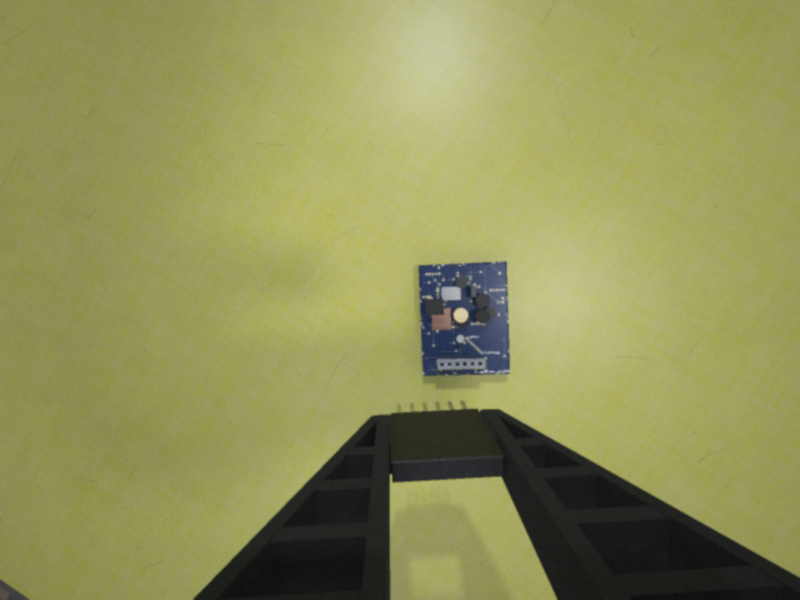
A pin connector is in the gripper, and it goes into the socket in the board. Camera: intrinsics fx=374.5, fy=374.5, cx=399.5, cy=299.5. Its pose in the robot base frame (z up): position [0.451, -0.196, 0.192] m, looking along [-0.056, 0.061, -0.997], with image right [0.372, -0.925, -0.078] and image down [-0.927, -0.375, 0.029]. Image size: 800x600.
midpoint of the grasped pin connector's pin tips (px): (430, 403)
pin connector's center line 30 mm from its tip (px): (447, 465)

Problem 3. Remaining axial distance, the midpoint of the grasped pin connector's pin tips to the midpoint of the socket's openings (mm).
Unclear when looking along the axis: probably 56 to 75 mm. A side view would help.
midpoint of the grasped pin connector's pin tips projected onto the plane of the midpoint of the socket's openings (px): (430, 357)
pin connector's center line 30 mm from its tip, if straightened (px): (431, 450)

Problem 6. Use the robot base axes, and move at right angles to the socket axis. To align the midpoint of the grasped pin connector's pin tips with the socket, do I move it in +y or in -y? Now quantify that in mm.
-y, 14.2 mm

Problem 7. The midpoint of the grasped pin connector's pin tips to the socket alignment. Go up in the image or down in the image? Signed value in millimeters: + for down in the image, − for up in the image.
+2.8

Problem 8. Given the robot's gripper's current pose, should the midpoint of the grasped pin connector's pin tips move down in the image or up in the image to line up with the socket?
down

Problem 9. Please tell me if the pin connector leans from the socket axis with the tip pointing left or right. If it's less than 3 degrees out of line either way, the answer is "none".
left

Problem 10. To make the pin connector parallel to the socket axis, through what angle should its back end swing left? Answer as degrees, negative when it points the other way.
+6

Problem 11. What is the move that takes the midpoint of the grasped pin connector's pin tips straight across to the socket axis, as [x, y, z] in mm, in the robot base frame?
[2.7, -14.2, 0.0]

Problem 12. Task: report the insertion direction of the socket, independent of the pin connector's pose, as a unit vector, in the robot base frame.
[0.00, 0.00, -1.00]

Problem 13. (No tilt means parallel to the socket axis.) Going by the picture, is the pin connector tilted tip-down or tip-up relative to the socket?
tip-up

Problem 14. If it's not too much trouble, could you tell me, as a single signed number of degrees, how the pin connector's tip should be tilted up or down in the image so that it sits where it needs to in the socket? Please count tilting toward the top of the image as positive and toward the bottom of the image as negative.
-6°

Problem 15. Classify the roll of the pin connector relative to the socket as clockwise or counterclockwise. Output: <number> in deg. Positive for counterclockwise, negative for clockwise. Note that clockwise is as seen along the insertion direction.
0

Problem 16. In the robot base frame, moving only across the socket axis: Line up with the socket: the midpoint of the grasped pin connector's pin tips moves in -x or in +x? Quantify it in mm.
+x, 2.7 mm

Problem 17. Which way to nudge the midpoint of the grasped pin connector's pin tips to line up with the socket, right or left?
right

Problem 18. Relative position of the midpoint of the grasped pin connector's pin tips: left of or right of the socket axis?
left
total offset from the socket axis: 14.5 mm
